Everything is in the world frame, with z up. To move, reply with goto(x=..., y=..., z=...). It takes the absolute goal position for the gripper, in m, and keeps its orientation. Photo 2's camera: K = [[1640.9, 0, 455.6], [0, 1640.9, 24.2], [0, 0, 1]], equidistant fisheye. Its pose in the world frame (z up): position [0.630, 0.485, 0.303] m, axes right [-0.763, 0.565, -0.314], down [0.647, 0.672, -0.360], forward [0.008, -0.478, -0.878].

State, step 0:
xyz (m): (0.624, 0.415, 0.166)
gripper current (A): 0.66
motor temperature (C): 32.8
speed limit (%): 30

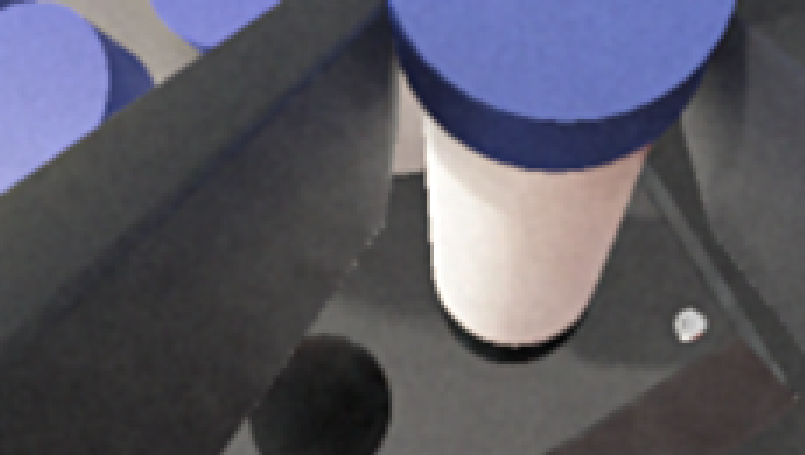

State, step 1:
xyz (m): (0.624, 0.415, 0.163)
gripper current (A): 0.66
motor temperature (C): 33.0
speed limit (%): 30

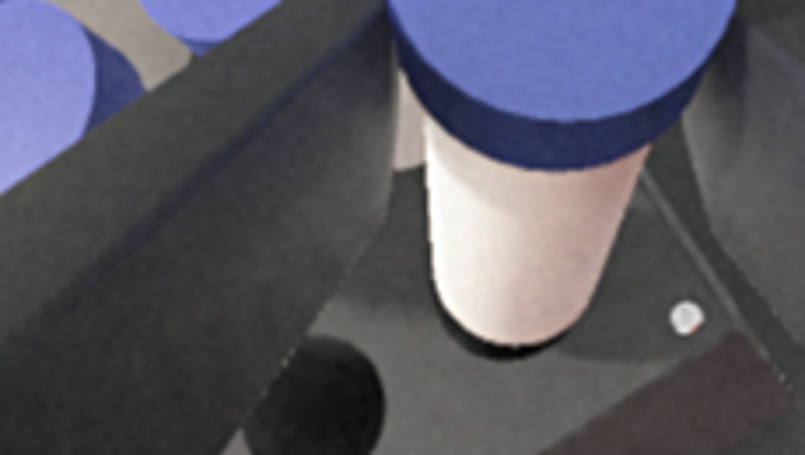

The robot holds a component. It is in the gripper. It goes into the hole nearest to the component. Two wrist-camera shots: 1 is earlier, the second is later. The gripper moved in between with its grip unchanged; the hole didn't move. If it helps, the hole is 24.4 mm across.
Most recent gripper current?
0.66 A

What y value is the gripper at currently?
0.415

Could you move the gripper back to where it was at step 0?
goto(x=0.624, y=0.415, z=0.166)

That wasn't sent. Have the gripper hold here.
goto(x=0.624, y=0.415, z=0.163)
